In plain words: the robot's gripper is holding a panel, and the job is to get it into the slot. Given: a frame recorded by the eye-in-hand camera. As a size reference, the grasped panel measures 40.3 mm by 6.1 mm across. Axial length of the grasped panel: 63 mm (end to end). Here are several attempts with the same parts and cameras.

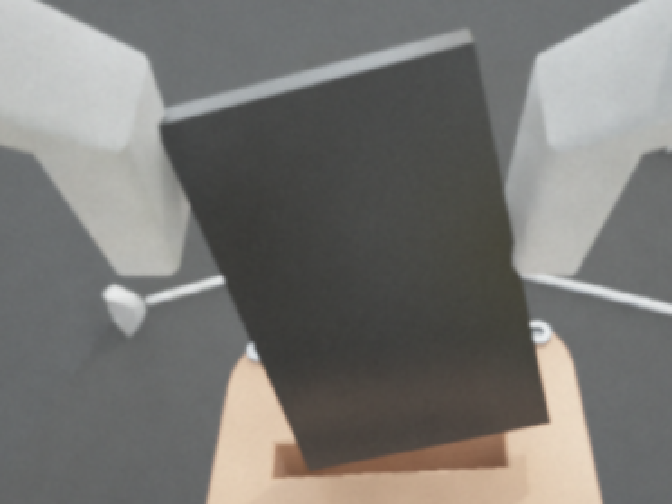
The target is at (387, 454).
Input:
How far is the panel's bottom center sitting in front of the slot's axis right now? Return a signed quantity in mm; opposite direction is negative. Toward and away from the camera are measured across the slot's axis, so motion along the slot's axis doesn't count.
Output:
+2
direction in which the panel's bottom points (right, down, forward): [0.26, 0.83, 0.50]

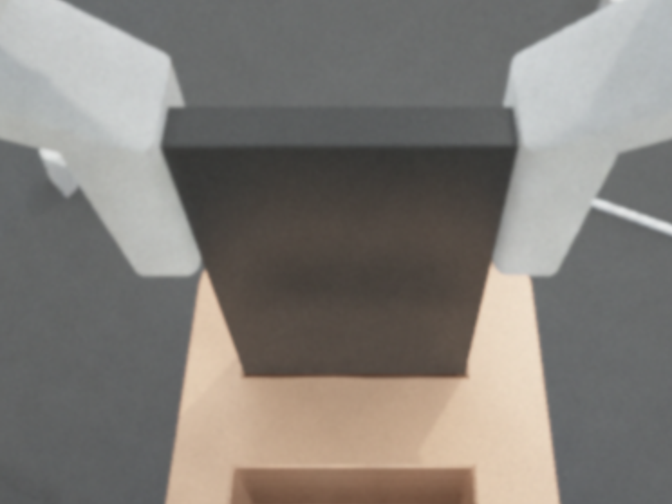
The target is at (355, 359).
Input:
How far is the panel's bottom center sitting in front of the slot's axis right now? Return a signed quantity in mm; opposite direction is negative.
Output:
0
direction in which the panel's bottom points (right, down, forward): [0.00, 0.55, 0.83]

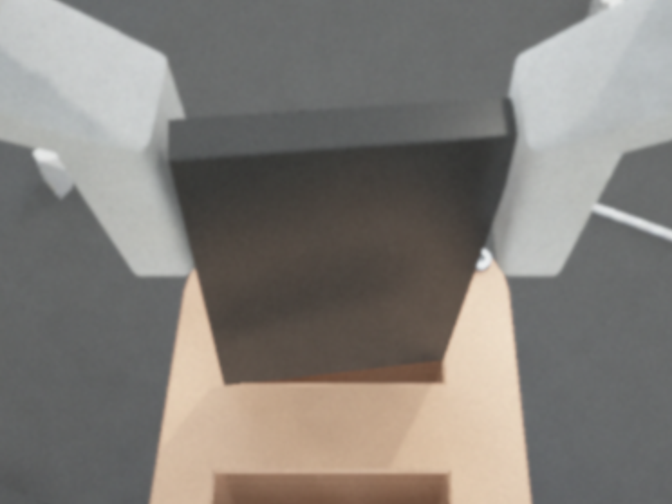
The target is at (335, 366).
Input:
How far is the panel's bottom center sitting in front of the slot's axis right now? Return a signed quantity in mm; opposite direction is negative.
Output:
0
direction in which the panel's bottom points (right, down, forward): [-0.08, 0.55, 0.83]

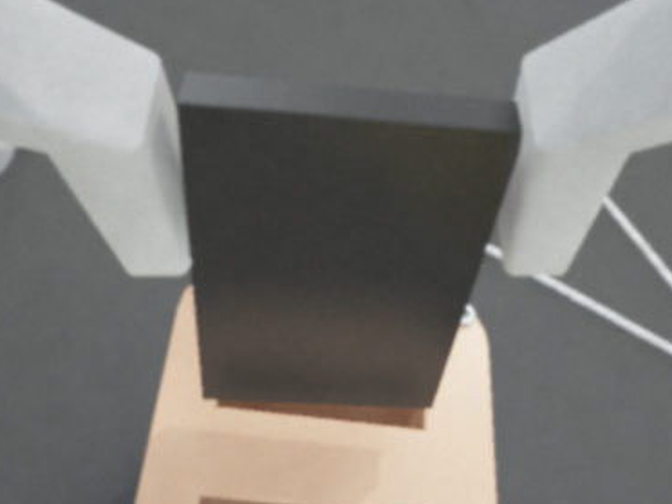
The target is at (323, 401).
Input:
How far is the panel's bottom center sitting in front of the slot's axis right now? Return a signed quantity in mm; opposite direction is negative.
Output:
+4
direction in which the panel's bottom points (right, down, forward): [-0.12, 0.68, 0.72]

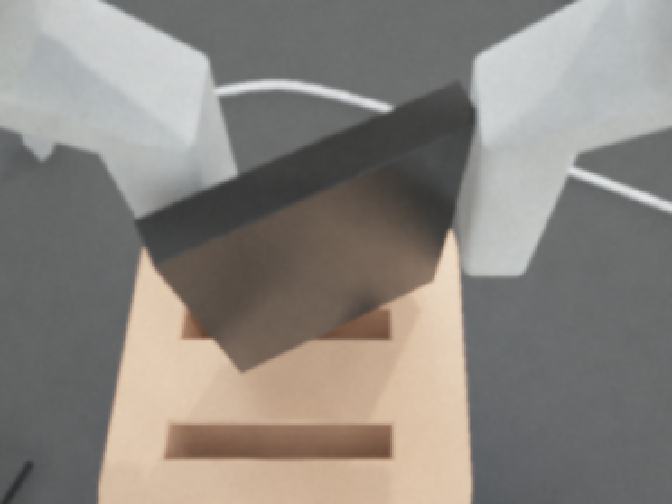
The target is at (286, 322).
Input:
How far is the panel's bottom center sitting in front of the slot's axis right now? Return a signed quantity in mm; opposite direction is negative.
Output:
+2
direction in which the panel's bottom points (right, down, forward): [-0.02, 0.35, 0.94]

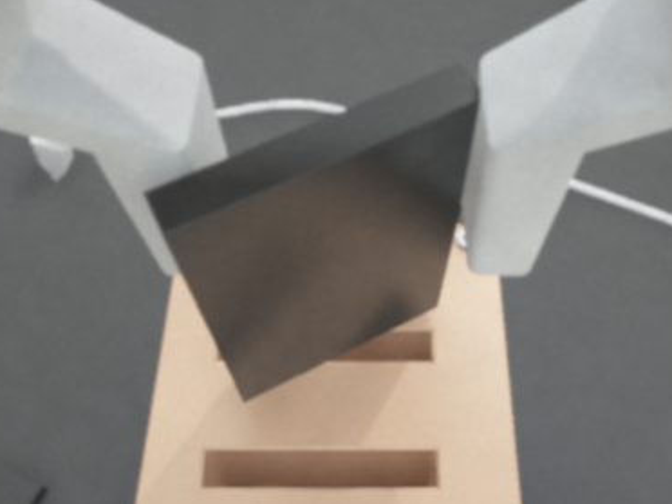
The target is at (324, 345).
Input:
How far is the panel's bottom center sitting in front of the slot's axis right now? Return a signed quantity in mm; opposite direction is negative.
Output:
0
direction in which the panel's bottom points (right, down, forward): [-0.02, 0.47, 0.88]

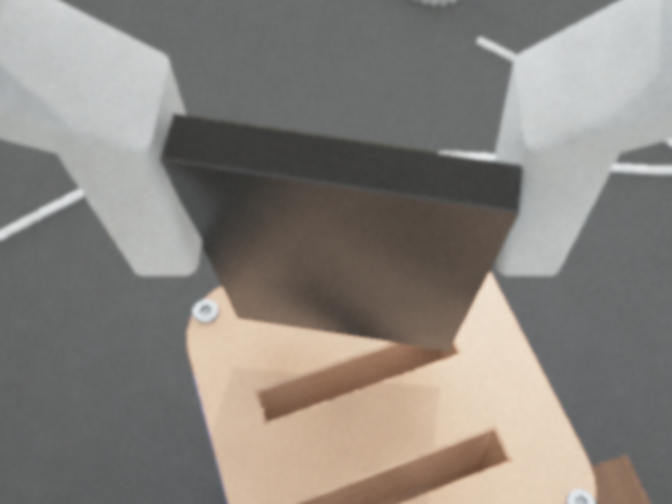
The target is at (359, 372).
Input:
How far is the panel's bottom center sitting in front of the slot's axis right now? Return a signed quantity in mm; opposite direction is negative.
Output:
-6
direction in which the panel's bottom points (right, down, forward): [-0.04, 0.38, 0.93]

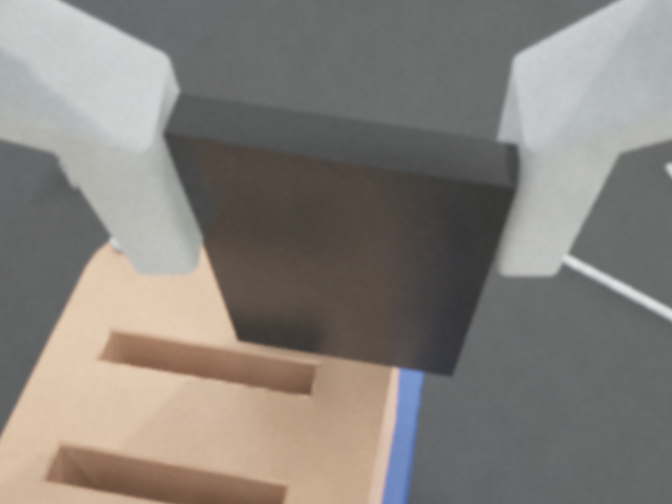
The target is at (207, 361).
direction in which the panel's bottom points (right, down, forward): [-0.03, 0.49, 0.87]
